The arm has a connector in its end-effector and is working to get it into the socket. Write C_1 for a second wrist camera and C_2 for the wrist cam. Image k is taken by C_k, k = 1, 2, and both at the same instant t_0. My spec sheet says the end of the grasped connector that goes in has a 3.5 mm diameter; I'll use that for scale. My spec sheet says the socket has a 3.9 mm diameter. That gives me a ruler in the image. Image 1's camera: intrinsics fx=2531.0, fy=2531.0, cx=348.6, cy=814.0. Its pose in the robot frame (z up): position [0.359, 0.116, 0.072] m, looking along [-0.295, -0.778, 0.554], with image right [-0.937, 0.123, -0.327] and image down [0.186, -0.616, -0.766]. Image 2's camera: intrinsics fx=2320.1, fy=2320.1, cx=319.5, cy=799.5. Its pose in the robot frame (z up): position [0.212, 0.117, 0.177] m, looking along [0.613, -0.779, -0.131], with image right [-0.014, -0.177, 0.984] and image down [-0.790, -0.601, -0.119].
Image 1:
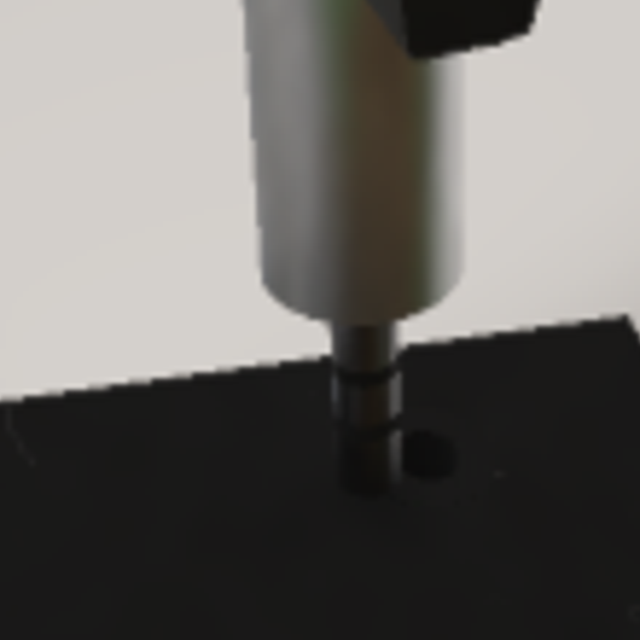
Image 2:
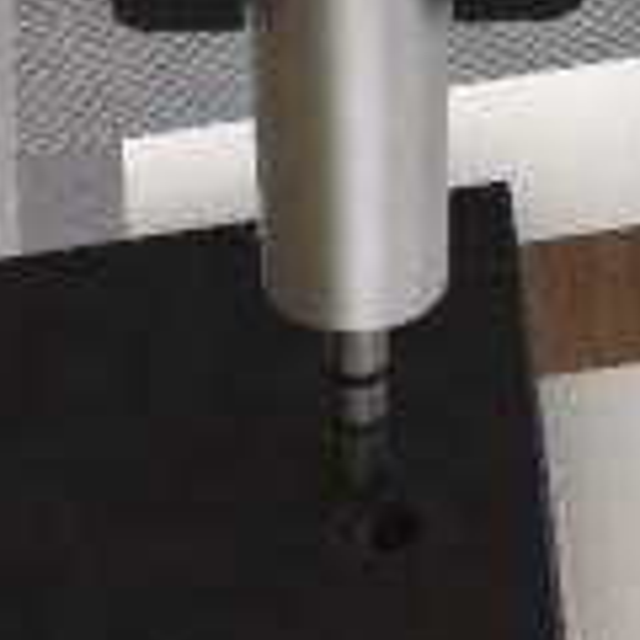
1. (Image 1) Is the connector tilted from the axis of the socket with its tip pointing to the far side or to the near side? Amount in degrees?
4 degrees to the near side

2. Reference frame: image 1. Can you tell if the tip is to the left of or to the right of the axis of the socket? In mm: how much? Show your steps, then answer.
Tip at (368, 483), socket at (426, 456)
Gap along the axis ≈ 0.4 mm
Pushed straight in, it lands at (367, 488)
Its miss has a component of 51.0 px left
Scale that way ≈ 18.06 px/mm
Offset = 51.0 / 18.06 = 2.8 mm
So: 2.8 mm left

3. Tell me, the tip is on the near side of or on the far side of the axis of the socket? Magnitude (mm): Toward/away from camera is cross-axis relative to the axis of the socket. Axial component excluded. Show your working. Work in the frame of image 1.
Image 1: tip at (368, 483), socket at (426, 456)
Image 2: tip at (359, 477), socket at (391, 527)
Let g be the gap along the axis, d the offset away from image 1's camera, and s the offset to the right in image 1
s ≈ -2.8 mm
In image 1 it looks -2.1 mm out along the axis: 0.74 g + 0.68 d + 0.01 s = -2.1
In image 2 it looks 3.3 mm out along the axis: 0.7 g - 0.41 d - 0.59 s = 3.3
Solving: g = 0.3 mm, d = -3.4 mm
So: 3.4 mm to the near side

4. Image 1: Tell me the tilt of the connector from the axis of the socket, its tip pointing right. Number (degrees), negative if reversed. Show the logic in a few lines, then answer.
Tip at (368, 483)
20 mm back along its center line: (358, 162)
If it were straight, that would be at (424, 188)
The difference has a component of 70.5 px left
At about 20.45 px/mm, that's 70.5 / 20.45 = 3.4 mm
Its tail end leans asin(3.4 / 20) = 10° that way, so its tip points right
So: 10
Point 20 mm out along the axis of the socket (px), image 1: (487, 163)
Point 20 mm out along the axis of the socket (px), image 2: (333, 265)
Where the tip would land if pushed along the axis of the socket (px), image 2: (360, 481)
